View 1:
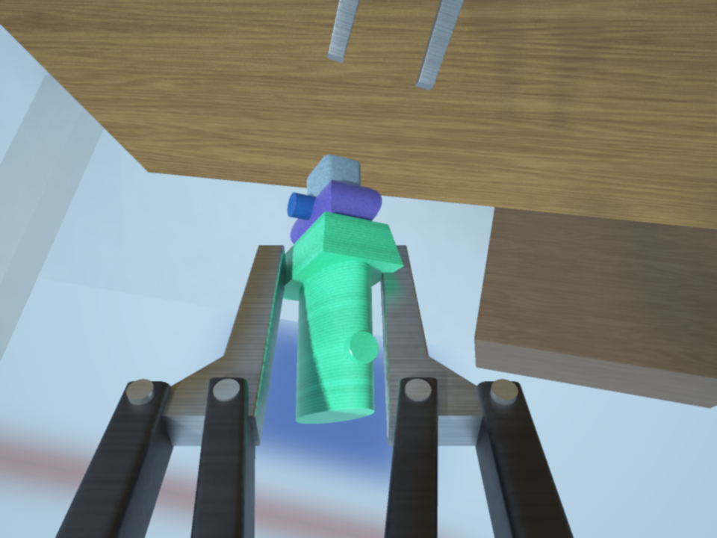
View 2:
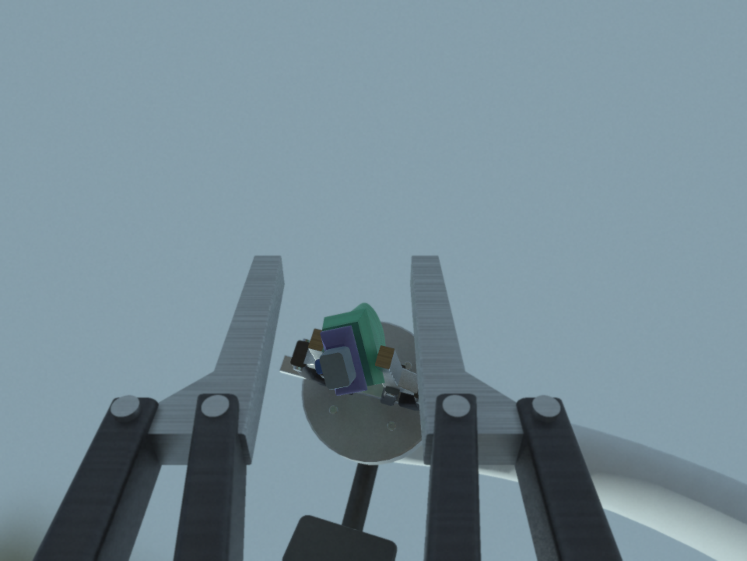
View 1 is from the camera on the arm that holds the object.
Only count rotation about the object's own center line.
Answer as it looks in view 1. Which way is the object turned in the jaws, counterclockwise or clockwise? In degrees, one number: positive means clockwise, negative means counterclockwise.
26

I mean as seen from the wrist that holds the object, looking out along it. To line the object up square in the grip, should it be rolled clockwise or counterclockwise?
Counterclockwise

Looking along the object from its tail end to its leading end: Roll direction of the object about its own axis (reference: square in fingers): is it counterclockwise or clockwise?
Clockwise

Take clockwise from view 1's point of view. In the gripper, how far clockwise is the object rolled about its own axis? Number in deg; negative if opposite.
26
